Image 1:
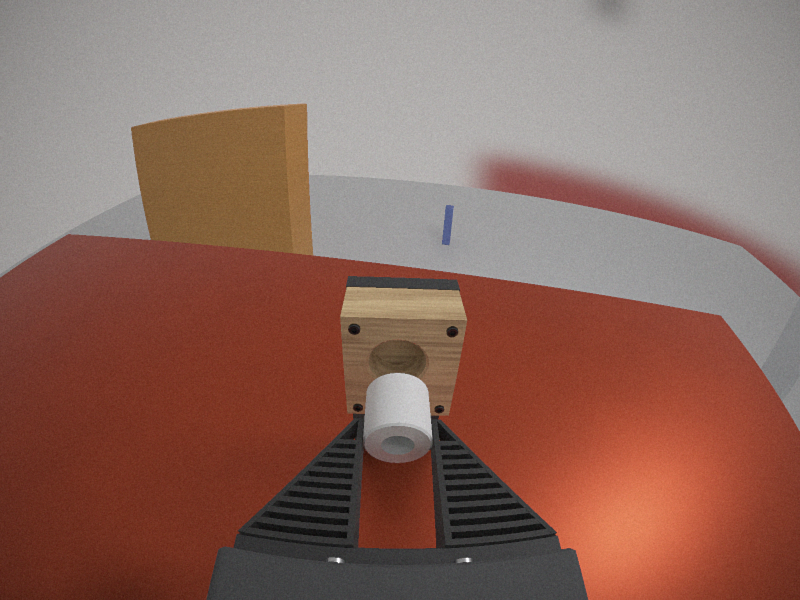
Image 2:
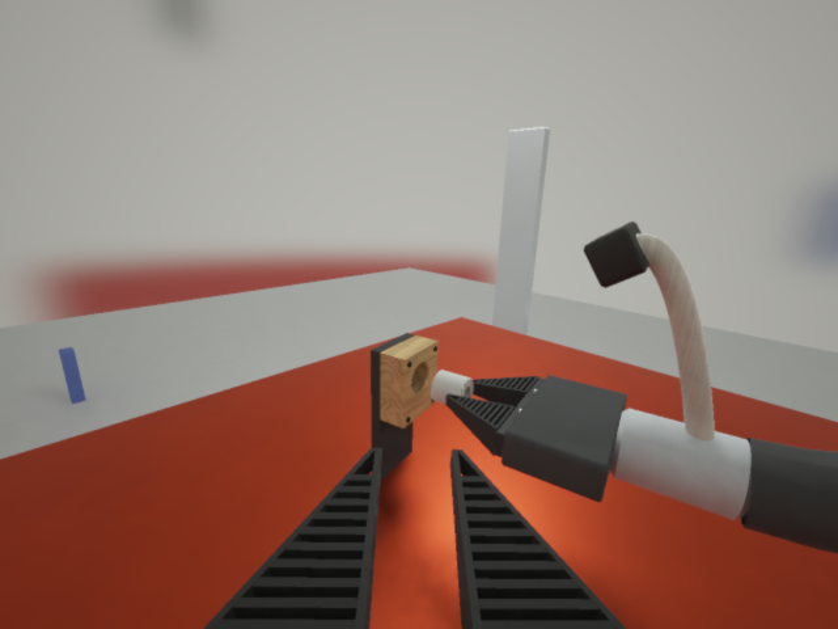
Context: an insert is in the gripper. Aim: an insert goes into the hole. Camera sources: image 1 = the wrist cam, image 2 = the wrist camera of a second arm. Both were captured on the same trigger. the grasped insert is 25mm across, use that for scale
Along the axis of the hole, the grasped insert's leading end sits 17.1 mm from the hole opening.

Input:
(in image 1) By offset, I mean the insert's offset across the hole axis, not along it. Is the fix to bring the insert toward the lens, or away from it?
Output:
Toward the lens, 1 mm.

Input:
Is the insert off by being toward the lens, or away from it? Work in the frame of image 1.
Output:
Away from the lens, 1 mm.

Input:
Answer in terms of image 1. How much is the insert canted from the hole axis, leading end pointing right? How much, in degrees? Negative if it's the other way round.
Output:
0.0
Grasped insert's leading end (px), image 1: (397, 395)
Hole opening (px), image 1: (397, 364)
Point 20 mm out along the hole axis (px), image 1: (397, 398)
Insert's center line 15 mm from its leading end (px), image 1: (397, 424)
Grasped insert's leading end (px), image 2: (438, 385)
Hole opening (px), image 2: (420, 378)
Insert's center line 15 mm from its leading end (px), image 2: (455, 390)
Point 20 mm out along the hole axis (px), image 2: (442, 384)
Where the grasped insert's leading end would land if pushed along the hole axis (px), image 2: (420, 379)
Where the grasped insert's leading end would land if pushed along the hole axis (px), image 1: (397, 366)
